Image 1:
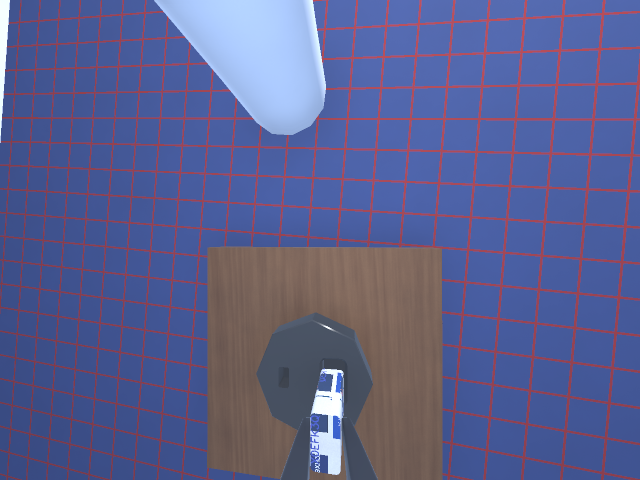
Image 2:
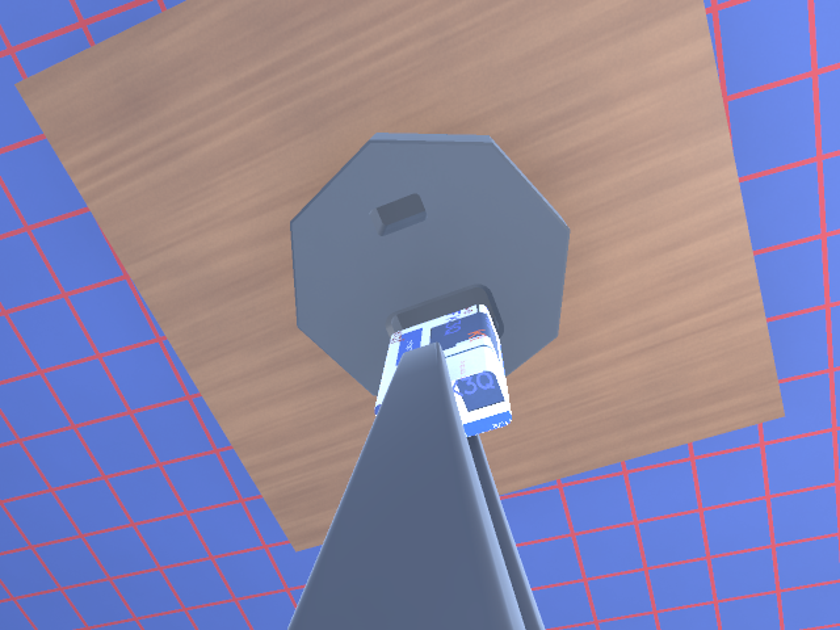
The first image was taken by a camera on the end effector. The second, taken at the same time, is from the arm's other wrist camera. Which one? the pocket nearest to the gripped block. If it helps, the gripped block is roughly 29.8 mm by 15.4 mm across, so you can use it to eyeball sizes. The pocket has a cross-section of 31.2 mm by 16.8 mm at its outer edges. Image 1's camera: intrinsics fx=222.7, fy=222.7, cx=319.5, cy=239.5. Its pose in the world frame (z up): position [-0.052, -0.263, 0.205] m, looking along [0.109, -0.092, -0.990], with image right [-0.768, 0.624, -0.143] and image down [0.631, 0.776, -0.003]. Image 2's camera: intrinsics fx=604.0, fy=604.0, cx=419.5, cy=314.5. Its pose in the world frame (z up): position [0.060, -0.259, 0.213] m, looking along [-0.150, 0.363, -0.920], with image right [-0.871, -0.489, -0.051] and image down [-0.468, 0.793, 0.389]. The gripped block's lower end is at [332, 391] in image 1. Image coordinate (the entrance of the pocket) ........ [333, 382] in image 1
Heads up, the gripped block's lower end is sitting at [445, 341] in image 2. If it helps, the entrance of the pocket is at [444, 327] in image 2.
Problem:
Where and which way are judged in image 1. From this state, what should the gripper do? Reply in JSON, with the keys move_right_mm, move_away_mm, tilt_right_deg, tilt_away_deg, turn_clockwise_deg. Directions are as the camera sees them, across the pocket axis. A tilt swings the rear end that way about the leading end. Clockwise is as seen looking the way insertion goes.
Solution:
{"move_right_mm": 0.0, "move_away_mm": 0.4, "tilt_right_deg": 0, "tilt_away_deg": 0, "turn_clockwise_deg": 0}
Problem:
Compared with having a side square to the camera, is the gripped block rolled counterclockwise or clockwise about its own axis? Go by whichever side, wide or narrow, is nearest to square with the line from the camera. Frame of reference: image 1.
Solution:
Counterclockwise
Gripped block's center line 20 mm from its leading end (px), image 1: [329, 413]
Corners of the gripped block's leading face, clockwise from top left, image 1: [320, 368], [343, 370], [343, 414], [320, 411]
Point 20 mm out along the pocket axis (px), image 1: [330, 401]
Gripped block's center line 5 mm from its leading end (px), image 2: [445, 348]
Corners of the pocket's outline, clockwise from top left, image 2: [387, 319], [483, 286], [501, 334], [408, 365]
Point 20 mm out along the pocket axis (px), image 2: [443, 356]
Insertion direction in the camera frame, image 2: [0.05, -0.39, 0.92]
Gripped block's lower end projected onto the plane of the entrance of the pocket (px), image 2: [445, 326]
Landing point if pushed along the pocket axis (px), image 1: [333, 381]
